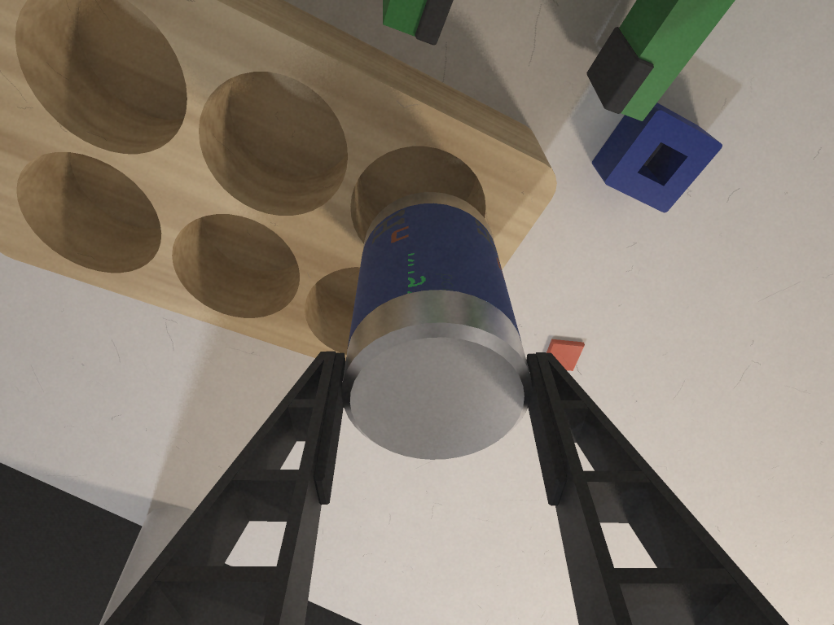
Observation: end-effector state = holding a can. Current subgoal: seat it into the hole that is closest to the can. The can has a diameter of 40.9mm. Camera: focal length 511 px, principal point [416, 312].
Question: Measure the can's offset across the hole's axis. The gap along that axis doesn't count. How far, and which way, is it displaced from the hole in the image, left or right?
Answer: 3.1 mm right
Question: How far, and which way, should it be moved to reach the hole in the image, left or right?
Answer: 3.1 mm left
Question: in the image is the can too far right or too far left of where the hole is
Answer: too far right
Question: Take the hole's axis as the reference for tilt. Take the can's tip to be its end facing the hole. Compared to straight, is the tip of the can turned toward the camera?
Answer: No
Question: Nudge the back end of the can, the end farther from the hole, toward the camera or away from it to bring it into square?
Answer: Away from it
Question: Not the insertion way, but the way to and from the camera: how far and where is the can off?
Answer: 7.7 mm too far from the camera
